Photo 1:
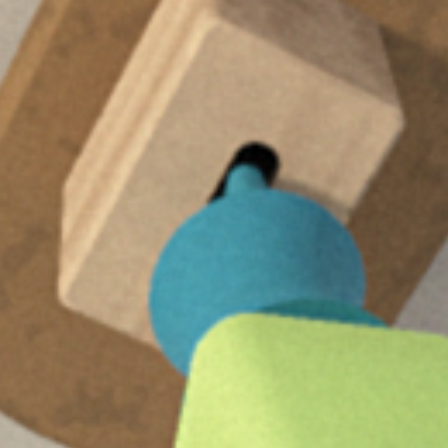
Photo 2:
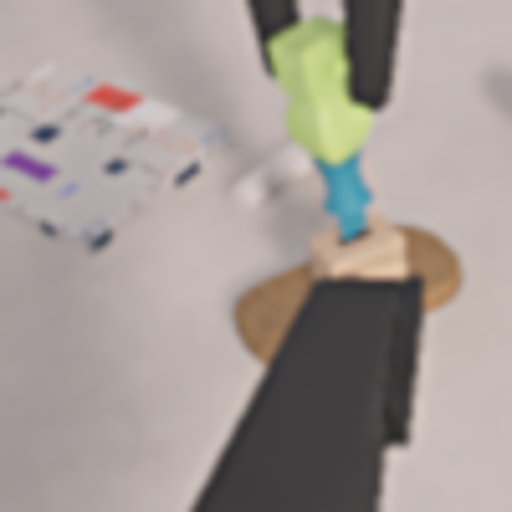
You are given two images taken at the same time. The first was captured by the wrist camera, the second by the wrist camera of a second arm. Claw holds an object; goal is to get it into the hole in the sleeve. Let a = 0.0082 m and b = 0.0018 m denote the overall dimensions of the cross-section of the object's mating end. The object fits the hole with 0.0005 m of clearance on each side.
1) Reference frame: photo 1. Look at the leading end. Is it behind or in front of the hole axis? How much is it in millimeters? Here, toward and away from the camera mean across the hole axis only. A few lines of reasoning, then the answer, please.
Photo 1: leading end at [233, 232], hole at [228, 212]
Photo 2: leading end at [355, 231], hole at [355, 237]
Let g be the gap along the axis, d the offset away from photo 1's camera, and s the offset to the right in photo 1
s ≈ 0.2 mm
In photo 1 it looks 1.1 mm out along the axis: 0.4 g + 0.92 d = 1.1
In photo 2 it looks 1.5 mm out along the axis: 0.78 g + 0.53 d + 0.34 s = 1.5
Solving: g = 1.5 mm, d = 0.6 mm
So: 0.6 mm behind

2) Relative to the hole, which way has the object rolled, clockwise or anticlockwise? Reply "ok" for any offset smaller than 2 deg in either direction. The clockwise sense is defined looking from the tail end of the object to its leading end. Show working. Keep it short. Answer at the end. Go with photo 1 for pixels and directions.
Across its leading end, its midline runs from [218, 230] to [248, 234]
Matched to the hole, that would run from [219, 226] to [246, 238]
So it's rolled about 17° anticlockwise
So: anticlockwise

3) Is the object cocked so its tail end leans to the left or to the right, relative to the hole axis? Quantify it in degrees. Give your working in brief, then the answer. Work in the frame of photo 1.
Leading end at [233, 232]
20 mm back along its center line: [293, 392]
If it were straight, that would be at [250, 400]
The difference has a component of 43.6 px to the right
At about 20.61 px/mm, that's 43.6 / 20.61 = 2.1 mm
Its tail end leans asin(2.1 / 20) = 6° that way, so its leading end points to the left
So: 6 deg right

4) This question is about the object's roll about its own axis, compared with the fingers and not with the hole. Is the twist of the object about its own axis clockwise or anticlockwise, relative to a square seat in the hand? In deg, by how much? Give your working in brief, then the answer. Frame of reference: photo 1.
Across its leading end, its midline runs from [218, 230] to [248, 234]
Square in the fingers, that would run from [218, 233] to [248, 232]
So it's rolled about 9° clockwise
So: 9 deg clockwise

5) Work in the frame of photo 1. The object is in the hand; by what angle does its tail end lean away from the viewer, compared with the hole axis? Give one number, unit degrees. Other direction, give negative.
-1

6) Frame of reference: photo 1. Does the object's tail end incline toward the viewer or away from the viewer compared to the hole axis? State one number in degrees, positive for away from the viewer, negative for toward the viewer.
-1
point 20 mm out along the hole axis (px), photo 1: [244, 376]
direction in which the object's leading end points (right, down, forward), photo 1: [-0.14, -0.53, 0.84]
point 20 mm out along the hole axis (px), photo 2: [346, 168]
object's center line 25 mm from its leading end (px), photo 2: [333, 141]
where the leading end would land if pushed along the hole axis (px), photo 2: [356, 235]
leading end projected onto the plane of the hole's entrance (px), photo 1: [232, 222]
